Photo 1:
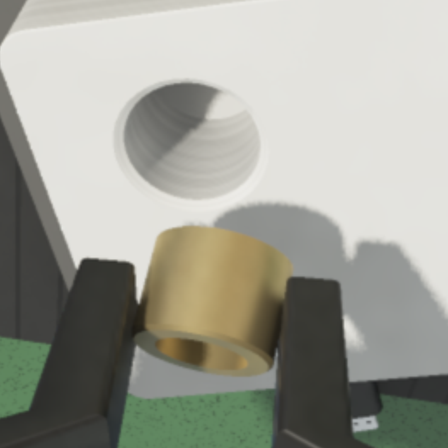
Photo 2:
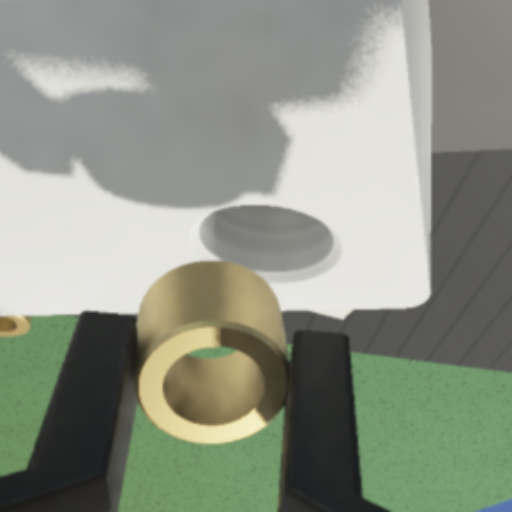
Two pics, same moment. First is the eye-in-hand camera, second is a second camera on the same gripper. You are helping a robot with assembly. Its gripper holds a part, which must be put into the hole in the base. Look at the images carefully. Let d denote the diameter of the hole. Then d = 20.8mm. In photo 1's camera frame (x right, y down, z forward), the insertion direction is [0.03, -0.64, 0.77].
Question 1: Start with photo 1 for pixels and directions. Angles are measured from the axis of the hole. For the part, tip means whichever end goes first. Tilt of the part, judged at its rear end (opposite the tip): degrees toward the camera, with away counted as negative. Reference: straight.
-30°
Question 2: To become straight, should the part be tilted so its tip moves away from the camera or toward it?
It should be tilted so its tip moves away from the camera.
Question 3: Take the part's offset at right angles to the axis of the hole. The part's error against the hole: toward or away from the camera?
Away
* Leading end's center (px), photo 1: (224, 257)
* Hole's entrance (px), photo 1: (191, 148)
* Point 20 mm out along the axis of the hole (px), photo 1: (175, 227)
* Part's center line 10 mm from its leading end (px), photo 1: (208, 322)
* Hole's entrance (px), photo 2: (265, 246)
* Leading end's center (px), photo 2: (210, 321)
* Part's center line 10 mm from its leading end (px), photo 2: (212, 365)
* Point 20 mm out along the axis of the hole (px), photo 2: (254, 366)
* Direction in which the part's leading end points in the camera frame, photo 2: [-0.10, -0.58, 0.81]
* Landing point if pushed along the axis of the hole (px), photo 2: (221, 218)
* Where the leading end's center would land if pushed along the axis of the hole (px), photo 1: (233, 190)
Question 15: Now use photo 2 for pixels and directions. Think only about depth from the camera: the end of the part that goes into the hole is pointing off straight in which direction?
Away from the camera
